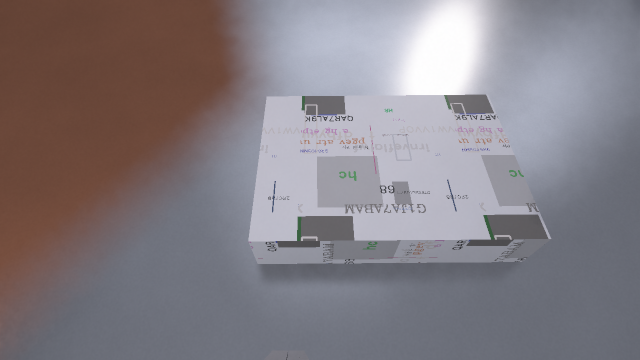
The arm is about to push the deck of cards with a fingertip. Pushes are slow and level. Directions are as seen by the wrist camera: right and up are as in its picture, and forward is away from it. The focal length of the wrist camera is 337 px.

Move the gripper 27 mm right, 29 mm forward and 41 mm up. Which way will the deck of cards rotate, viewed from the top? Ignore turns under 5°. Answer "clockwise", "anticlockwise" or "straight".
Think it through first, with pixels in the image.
The push goes from (288, 357) to (368, 207).
In the image, it goes mostly up.
The center of mass is at (383, 171). Projected to the push's height, it's at (381, 179).
The push's line passes through the center of mass.
Pushing up, through the center of mass, slides it with almost no turn.
Answer: straight
